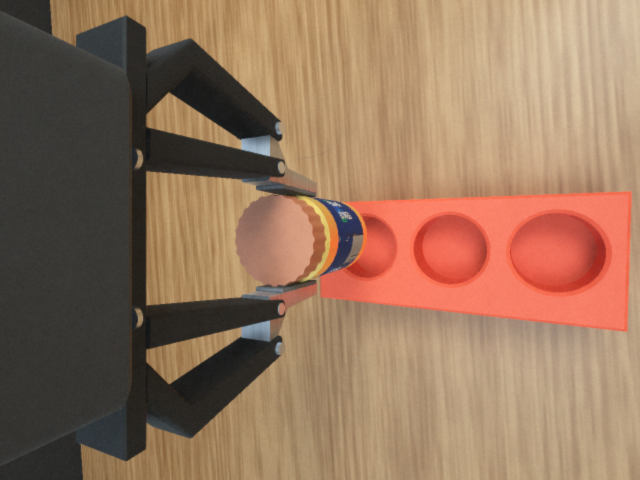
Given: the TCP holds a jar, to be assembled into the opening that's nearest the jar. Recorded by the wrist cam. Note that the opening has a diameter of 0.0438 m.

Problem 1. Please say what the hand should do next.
Tilt the jar's back end 5 deg further from the camera, pivoting on its leading end. Shift the jar 9.7 mm toward the bottom of the picture. Then guide it straight in.
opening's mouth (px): (364, 247)
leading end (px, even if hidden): (335, 235)
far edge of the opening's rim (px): (336, 249)
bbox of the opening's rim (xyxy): [336, 216, 394, 278]
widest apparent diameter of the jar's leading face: 61 px
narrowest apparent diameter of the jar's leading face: 56 px
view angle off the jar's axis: 22 deg
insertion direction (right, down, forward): [0.50, -0.04, 0.87]
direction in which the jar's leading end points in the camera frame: [0.42, -0.04, 0.91]
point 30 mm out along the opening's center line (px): (346, 250)
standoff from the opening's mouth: 43.9 mm
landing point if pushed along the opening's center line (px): (363, 233)
